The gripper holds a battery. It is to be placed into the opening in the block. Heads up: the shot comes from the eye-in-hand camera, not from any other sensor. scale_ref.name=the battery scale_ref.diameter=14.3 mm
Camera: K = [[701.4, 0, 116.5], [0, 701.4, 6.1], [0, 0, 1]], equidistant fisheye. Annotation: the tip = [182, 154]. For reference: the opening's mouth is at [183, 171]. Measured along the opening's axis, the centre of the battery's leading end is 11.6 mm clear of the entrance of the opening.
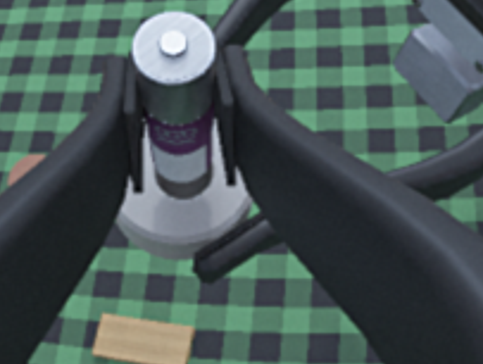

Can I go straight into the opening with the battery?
Yes. It's lined up and straight, so guide it straight in.
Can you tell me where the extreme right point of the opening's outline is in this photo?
[213, 168]
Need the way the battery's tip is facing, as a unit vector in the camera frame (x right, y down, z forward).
[0.11, 0.55, 0.83]
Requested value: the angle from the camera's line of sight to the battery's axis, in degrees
22°
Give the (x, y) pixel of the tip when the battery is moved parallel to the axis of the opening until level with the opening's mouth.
[183, 171]
